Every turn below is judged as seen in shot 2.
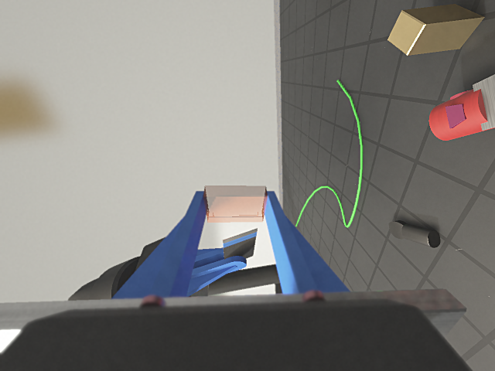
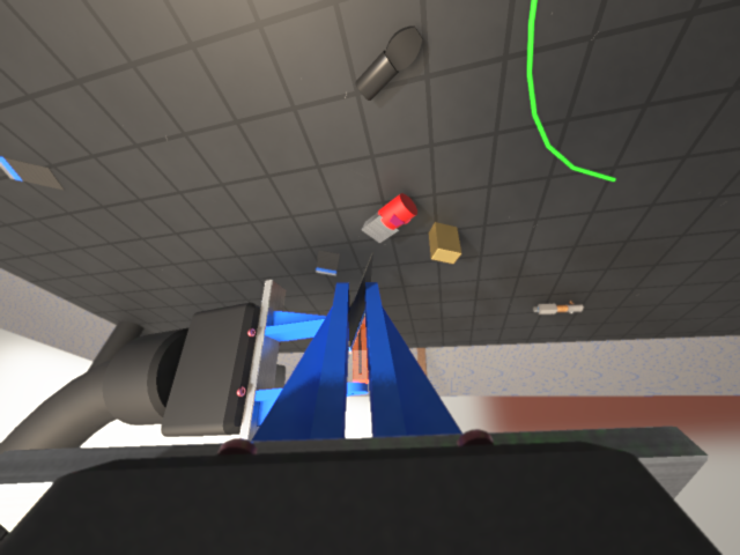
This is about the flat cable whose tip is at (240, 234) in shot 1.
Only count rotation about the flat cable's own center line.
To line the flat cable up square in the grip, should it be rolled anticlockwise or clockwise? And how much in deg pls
20° anticlockwise
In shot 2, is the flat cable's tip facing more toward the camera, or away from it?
away
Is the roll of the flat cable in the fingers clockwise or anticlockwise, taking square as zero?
clockwise
